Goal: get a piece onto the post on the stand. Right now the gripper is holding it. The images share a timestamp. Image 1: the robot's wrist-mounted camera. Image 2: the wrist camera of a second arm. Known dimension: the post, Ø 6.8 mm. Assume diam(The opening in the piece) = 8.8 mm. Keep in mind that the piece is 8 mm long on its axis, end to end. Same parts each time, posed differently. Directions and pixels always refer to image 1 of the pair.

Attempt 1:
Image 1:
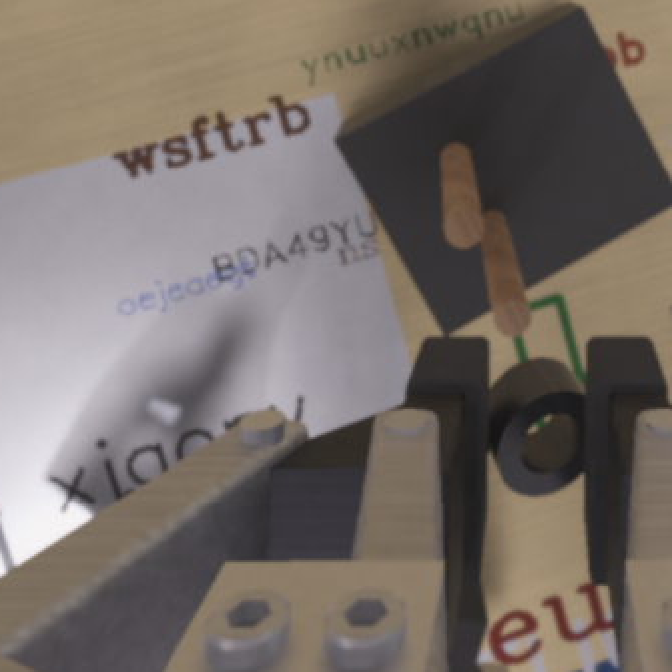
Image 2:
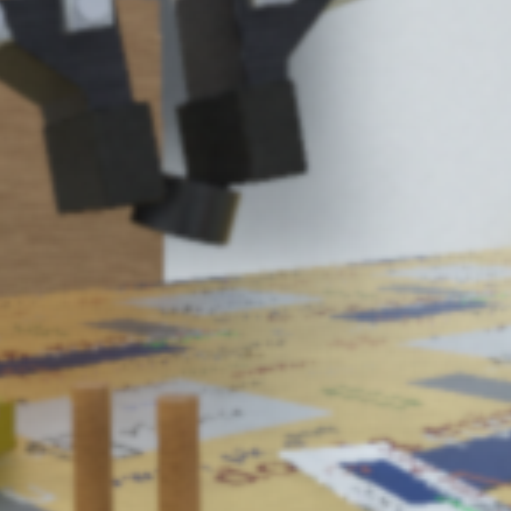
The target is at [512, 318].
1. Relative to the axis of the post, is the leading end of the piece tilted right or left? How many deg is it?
12 deg left
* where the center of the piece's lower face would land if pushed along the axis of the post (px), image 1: [512, 327]
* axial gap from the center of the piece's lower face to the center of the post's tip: 25.7 mm

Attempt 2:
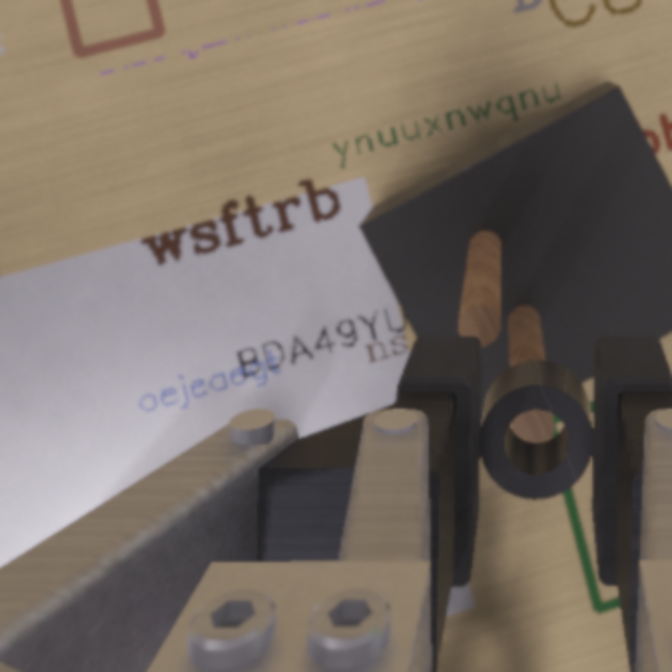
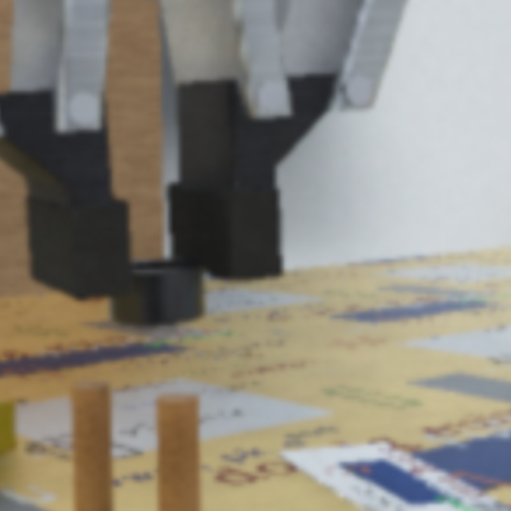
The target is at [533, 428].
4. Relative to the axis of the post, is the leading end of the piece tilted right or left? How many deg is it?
3 deg right
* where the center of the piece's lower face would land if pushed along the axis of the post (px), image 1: [533, 379]
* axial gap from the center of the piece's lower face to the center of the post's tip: 11.8 mm

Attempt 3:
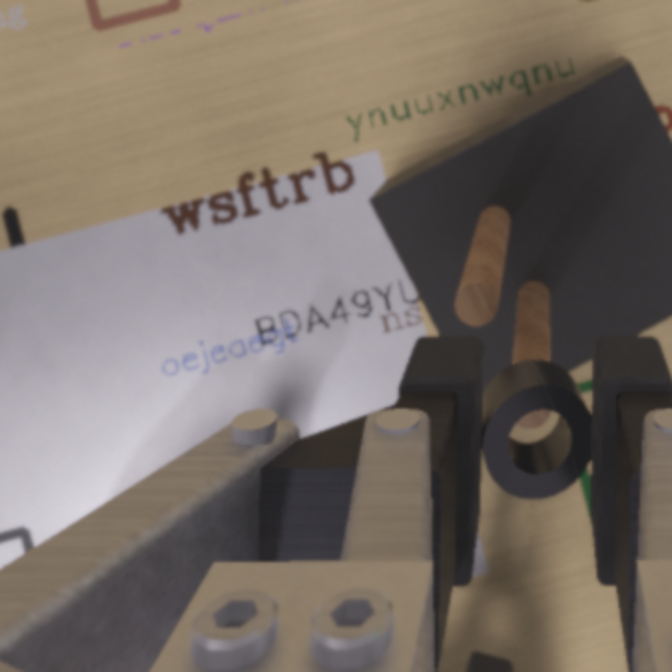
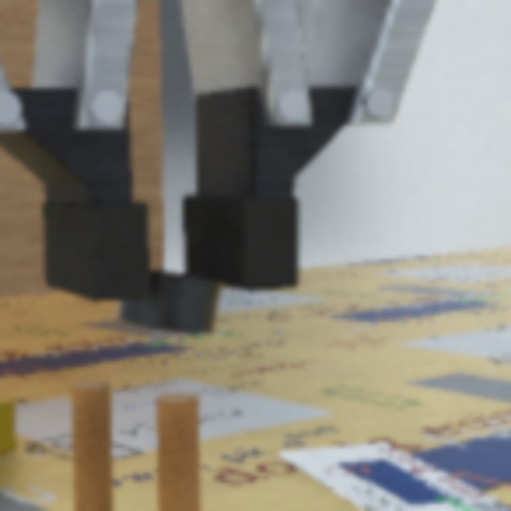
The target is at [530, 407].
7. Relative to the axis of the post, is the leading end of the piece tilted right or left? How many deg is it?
10 deg left
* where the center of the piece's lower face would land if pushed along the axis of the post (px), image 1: [531, 379]
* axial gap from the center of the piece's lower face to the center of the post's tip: 10.7 mm

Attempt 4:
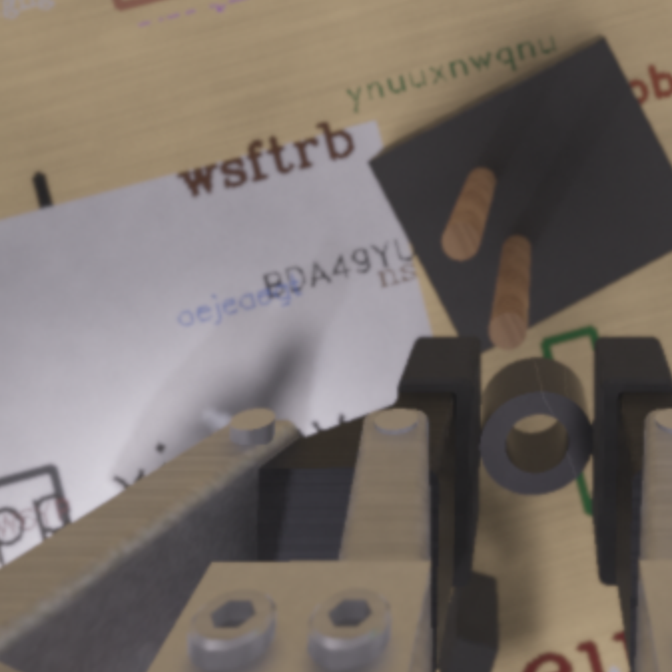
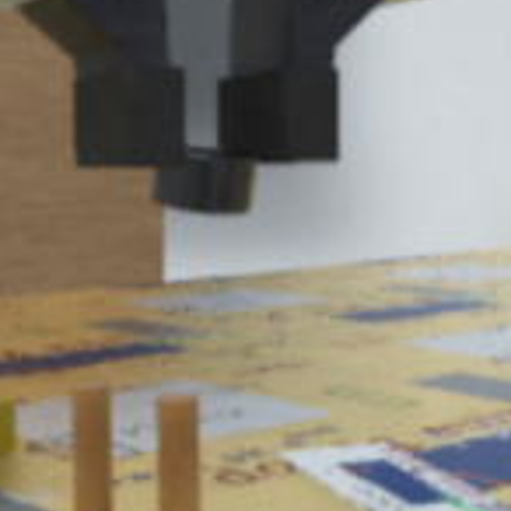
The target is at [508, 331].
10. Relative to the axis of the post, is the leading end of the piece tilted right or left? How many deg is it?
5 deg left
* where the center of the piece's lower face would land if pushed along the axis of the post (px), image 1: [535, 327]
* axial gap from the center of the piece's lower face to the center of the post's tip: 29.7 mm

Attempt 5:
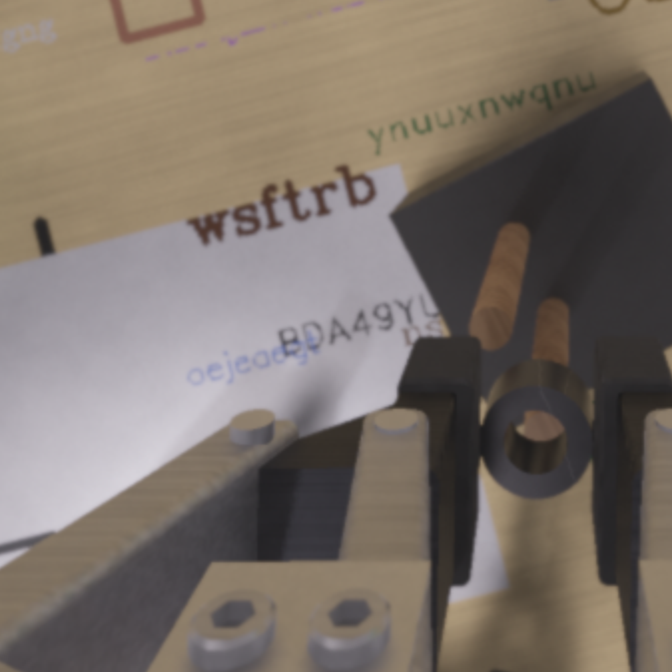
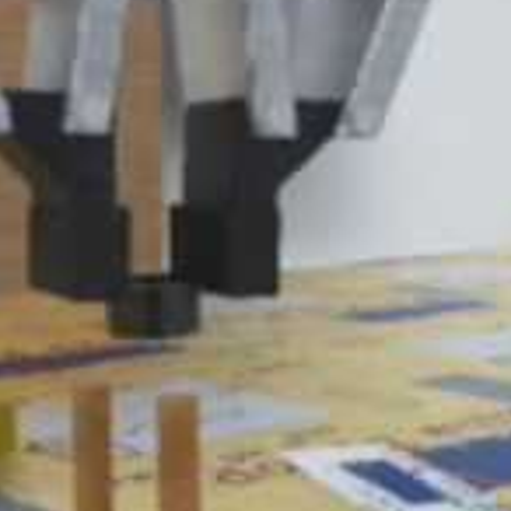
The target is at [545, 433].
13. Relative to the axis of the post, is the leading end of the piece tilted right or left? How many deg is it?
2 deg right
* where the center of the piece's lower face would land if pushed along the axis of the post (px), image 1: [542, 382]
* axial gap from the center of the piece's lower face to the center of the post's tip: 9.5 mm
